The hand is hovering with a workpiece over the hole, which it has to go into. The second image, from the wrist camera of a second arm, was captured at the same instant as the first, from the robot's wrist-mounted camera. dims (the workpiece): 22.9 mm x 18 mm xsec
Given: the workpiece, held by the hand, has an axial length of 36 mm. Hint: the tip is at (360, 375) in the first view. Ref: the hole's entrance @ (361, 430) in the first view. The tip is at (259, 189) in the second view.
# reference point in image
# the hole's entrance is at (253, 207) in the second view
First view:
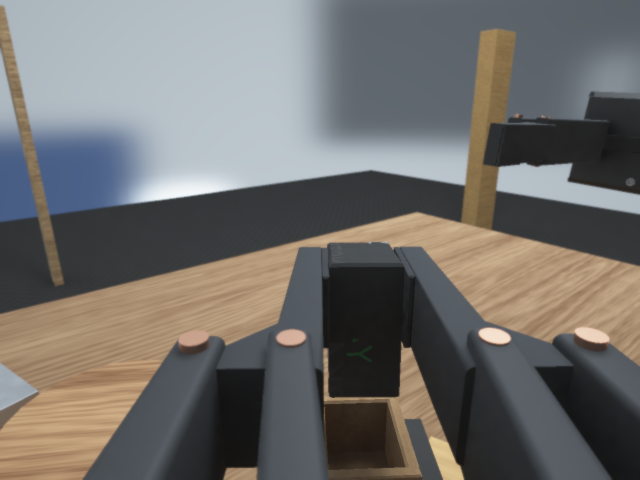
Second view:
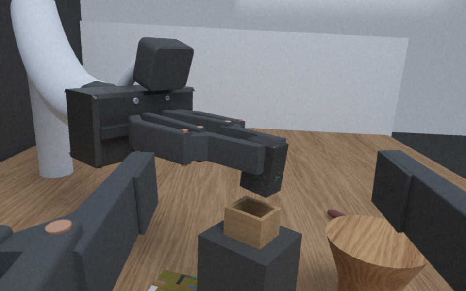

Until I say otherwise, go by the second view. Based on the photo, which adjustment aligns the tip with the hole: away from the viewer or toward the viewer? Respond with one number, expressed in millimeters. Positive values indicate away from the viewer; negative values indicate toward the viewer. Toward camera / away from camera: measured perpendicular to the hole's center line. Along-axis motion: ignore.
+2.2

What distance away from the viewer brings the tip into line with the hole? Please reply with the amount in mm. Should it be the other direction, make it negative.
+2.2

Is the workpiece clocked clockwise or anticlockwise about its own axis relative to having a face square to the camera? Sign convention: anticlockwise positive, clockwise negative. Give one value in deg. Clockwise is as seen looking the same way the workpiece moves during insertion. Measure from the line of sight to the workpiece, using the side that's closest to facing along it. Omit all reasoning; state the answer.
-31

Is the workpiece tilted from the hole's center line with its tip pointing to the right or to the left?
Left

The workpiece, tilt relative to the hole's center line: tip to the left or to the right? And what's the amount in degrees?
Left, 4°

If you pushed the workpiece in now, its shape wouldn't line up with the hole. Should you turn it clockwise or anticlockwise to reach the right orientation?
Turn it anticlockwise.

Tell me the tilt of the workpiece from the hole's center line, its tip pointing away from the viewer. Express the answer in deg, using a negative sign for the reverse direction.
+3

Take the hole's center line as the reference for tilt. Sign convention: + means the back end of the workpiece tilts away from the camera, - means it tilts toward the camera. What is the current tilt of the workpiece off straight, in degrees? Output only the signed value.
-3
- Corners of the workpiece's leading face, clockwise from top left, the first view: (330, 356), (383, 356), (395, 397), (332, 397)
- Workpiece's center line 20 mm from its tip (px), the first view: (361, 309)
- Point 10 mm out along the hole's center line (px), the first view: (361, 401)
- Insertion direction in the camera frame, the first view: [0.01, 0.95, 0.31]
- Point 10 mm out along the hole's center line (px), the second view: (254, 194)
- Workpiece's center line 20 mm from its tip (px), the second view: (264, 162)
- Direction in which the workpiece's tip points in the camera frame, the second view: [-0.12, 0.94, 0.32]
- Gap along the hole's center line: 15.4 mm
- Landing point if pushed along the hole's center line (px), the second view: (258, 208)
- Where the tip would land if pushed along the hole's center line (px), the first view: (358, 419)
